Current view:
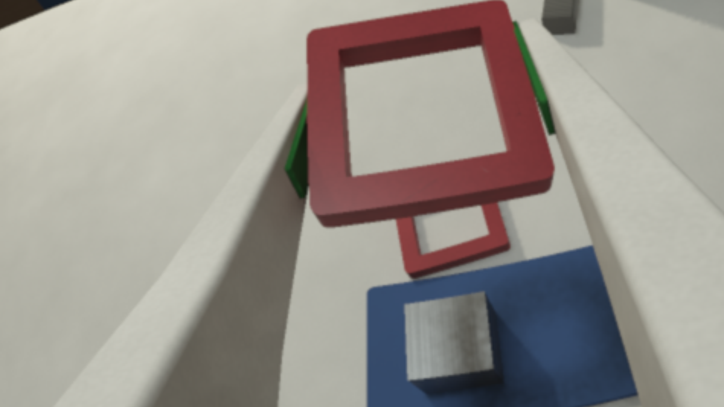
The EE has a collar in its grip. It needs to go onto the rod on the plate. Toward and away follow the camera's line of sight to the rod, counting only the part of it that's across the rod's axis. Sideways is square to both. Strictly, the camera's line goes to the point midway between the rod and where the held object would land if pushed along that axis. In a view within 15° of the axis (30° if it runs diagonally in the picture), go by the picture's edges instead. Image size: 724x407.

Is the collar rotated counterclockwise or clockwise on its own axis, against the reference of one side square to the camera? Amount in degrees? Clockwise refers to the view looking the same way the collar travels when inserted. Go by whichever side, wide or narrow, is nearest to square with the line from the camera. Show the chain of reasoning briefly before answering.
Across its lower end, its midline runs from (315, 131) to (527, 96)
Square to the camera, that would run from (315, 133) to (527, 93)
So it's rolled about 2° clockwise
=> clockwise, 2°

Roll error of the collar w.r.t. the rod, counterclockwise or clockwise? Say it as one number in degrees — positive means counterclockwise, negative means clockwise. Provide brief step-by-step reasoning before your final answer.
Across its lower end, its midline runs from (315, 131) to (527, 96)
Matched to the rod, that would run from (315, 126) to (529, 101)
So it's rolled about 3° counterclockwise
=> 3

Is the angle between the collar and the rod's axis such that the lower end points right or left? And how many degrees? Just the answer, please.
left, 6°

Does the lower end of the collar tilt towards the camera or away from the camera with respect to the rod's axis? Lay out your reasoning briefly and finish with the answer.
Lower end at (421, 115)
10 mm back along its center line: (415, 80)
If it were straight, that would be at (403, 75)
The difference has a component of 8.8 px towards the camera
At about 4.49 px/mm, that's 8.8 / 4.49 = 2.0 mm
Its rear end leans asin(2.0 / 10) = 12° that way, so its lower end points away from the camera
=> away
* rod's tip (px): (446, 335)
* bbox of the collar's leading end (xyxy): [313, 17, 554, 230]
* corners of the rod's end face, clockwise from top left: (404, 304), (484, 291), (493, 368), (407, 380)
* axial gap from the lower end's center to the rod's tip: 90.1 mm
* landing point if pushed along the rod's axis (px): (509, 304)
